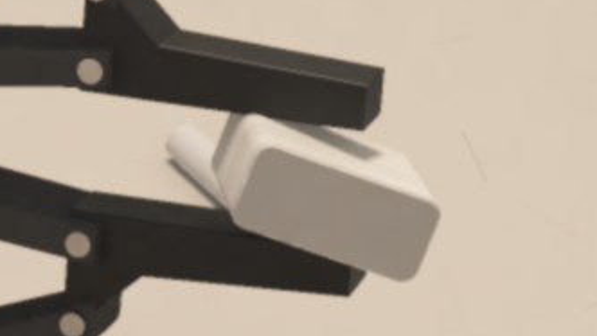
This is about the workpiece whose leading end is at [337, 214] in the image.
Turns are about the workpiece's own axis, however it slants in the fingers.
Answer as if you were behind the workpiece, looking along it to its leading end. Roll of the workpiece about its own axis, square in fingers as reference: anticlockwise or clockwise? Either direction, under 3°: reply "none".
anticlockwise
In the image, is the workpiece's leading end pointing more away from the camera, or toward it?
toward
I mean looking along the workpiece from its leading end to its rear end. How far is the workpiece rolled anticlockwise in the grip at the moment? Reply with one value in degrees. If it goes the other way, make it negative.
-18
